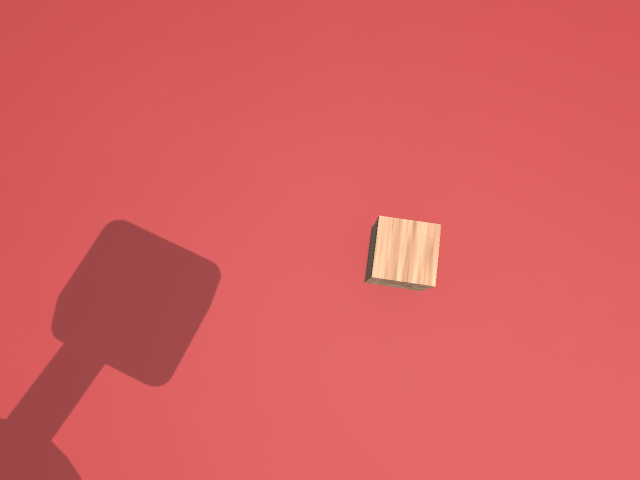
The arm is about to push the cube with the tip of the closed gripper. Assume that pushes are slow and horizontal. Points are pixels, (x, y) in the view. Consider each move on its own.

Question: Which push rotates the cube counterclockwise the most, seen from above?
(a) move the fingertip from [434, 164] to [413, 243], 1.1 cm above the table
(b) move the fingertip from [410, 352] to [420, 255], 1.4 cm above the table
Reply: (b)

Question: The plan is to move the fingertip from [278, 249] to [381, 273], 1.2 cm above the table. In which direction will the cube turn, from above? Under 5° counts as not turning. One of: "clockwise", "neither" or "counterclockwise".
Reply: counterclockwise
